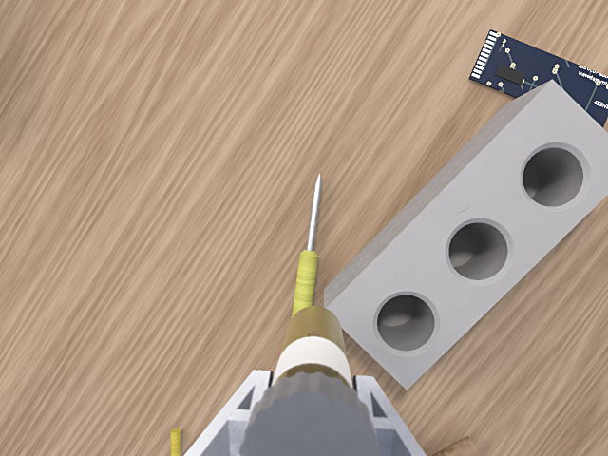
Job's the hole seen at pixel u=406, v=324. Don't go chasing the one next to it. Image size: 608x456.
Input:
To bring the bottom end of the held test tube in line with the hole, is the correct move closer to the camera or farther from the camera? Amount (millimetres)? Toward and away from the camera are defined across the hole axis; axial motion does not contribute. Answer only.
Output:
farther, 11.9 mm
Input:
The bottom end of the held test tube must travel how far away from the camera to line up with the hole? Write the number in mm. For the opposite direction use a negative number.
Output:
+11.9
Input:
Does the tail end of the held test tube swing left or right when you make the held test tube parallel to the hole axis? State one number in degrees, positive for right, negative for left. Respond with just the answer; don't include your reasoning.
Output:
-1.2
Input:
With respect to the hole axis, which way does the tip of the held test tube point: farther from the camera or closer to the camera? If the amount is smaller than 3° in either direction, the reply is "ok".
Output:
ok
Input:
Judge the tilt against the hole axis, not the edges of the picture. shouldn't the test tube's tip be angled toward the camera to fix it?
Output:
yes
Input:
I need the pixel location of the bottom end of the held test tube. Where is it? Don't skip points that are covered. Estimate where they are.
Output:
(314, 332)
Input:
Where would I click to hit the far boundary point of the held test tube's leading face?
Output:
(321, 355)
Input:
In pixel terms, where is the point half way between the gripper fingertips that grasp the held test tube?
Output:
(312, 386)
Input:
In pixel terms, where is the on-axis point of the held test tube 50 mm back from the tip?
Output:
(312, 386)
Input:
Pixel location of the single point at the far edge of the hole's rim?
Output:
(414, 351)
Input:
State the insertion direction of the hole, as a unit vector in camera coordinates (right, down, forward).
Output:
[0.05, -0.06, 1.00]
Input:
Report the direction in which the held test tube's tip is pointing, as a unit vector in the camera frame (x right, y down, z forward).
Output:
[0.04, -0.03, 1.00]
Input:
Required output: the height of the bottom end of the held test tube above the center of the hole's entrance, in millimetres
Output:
18.4 mm
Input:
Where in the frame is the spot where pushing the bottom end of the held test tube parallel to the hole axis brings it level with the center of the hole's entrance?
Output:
(315, 318)
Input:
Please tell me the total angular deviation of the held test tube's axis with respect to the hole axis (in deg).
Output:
1.9°
